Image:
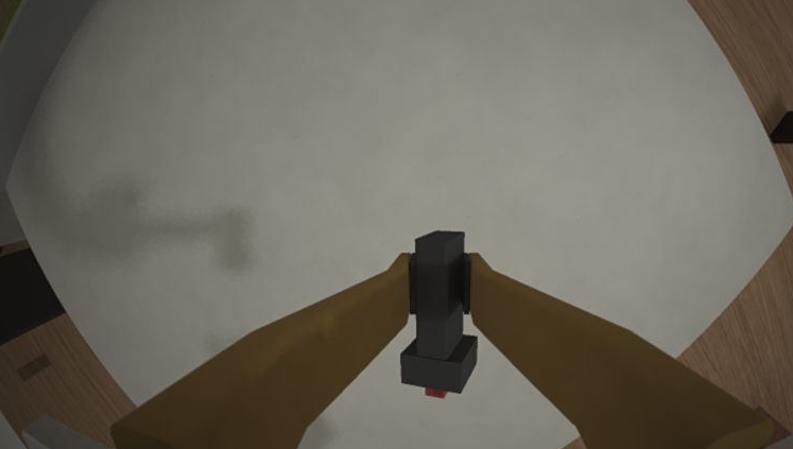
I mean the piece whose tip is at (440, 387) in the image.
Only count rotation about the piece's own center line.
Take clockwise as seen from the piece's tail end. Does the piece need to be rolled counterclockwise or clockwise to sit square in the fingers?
Counterclockwise
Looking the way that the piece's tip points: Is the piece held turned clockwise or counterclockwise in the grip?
Clockwise
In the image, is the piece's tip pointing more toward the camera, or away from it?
Away
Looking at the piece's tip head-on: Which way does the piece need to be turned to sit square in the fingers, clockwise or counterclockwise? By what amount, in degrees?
18.8° clockwise
